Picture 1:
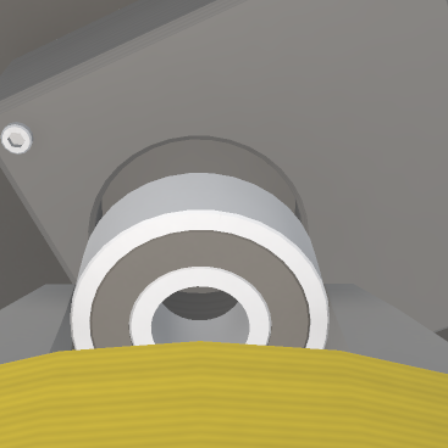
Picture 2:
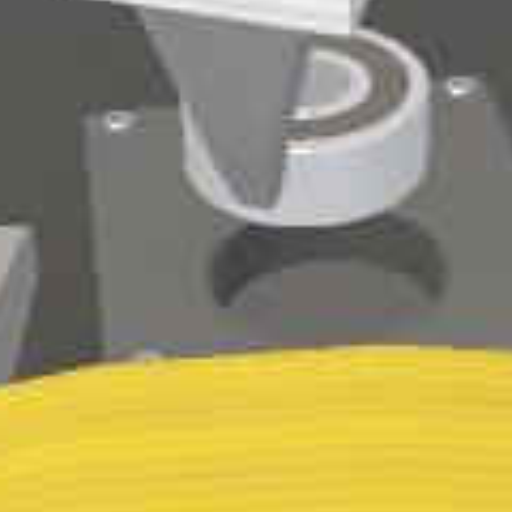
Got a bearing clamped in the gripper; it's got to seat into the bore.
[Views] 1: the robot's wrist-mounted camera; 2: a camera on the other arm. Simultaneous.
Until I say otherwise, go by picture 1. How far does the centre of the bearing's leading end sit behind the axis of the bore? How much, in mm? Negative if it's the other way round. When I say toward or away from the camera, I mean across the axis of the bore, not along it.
-2.7
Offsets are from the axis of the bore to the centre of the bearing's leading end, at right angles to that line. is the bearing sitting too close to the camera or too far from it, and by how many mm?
too close to the camera, 2.7 mm
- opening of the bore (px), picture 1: [198, 240]
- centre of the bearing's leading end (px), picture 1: [199, 282]
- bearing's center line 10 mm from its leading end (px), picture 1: [200, 321]
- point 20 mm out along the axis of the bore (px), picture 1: [198, 306]
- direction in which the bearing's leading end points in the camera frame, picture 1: [-0.02, -0.50, 0.87]
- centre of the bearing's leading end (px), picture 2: [307, 155]
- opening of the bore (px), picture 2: [329, 266]
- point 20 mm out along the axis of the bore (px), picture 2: [326, 148]
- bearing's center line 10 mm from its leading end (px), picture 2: [304, 92]
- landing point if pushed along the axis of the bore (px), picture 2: [311, 262]
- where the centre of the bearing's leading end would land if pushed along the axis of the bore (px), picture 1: [199, 225]
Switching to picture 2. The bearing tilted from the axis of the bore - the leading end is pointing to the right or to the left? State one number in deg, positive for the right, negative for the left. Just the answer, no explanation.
-0.1
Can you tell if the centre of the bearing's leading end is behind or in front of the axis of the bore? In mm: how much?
behind, 0.9 mm
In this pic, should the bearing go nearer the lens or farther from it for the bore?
Nearer
